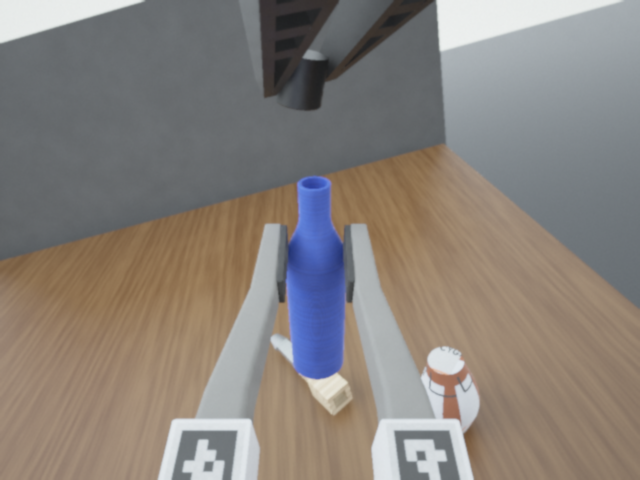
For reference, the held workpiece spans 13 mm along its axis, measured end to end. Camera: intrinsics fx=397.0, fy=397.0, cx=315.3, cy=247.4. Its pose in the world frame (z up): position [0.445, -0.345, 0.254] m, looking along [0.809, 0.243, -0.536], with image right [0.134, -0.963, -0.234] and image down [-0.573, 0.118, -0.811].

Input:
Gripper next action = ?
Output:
Swing the held workpiece's tail end 10 deg to the left, pivoting on its leading end. Move the held workpiece 4 mm to the right and 3 mm toward the viewer. Then push it straight on.

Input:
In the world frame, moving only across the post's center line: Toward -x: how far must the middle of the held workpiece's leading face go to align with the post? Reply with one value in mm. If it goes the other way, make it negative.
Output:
2

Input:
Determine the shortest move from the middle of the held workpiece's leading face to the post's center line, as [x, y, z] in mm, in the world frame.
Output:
[-1.9, -4.4, -1.0]

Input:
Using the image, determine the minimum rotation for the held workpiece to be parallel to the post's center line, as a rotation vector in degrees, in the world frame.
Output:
[-10, 0, 0]

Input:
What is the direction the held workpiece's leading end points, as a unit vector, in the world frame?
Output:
[-0.02, 0.39, -0.92]

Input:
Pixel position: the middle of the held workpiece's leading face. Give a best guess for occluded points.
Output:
(298, 103)

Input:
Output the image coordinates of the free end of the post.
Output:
(314, 183)

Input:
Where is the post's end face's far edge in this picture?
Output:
(313, 176)

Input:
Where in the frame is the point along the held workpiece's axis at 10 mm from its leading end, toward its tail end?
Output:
(302, 66)

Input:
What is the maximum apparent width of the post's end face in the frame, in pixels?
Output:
33

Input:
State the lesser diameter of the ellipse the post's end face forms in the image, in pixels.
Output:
14

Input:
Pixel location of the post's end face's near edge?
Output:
(314, 190)

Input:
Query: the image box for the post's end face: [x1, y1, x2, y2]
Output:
[297, 176, 330, 190]

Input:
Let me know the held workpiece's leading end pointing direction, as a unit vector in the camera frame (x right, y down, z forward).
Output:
[-0.16, 0.80, 0.58]

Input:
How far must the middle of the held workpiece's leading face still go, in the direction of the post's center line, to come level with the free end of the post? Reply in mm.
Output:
24 mm

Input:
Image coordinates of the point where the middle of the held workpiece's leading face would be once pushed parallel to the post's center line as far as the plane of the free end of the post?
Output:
(301, 180)
